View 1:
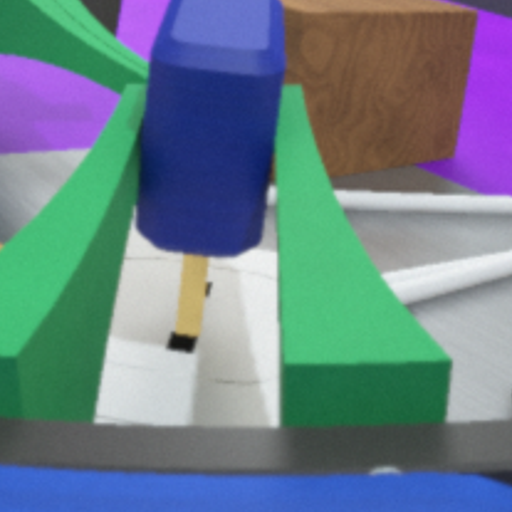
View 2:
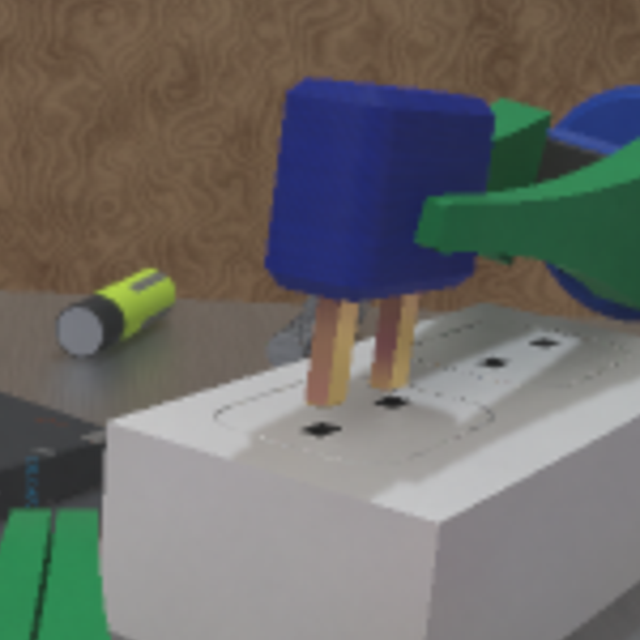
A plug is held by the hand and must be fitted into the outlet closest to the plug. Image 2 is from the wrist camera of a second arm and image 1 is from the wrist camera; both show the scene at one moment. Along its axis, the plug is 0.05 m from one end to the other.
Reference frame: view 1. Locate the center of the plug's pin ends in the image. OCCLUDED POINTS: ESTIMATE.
(193, 293)

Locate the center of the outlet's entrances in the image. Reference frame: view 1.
(190, 313)

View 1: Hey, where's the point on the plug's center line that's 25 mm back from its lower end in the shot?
(208, 159)

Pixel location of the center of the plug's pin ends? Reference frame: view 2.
(357, 395)

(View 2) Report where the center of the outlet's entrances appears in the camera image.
(358, 415)

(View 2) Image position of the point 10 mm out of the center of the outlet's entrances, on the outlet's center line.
(363, 356)

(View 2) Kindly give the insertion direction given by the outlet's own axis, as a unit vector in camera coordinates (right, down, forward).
[-0.05, 0.97, 0.24]

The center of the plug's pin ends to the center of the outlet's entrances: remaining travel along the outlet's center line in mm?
4 mm

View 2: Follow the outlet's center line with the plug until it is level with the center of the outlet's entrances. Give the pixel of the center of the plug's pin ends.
(355, 416)

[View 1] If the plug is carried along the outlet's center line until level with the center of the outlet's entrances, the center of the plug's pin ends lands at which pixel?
(191, 311)

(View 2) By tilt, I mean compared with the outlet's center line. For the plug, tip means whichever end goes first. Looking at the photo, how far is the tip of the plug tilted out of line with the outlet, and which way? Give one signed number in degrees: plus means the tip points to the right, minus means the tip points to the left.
-3°

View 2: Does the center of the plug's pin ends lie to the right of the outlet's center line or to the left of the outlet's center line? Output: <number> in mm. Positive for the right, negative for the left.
0

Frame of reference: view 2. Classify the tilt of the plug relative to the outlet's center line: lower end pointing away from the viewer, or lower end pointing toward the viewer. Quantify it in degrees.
Toward, 4°

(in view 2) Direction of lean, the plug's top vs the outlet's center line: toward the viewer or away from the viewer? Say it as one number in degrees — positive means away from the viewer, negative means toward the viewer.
4

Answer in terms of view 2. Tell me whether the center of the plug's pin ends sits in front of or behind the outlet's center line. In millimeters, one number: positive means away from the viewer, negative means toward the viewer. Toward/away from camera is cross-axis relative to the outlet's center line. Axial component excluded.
-1

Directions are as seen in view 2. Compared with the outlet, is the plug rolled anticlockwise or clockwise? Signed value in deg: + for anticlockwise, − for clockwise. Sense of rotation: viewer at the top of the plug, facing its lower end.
4

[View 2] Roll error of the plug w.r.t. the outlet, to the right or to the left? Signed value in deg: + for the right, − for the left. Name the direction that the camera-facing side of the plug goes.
4
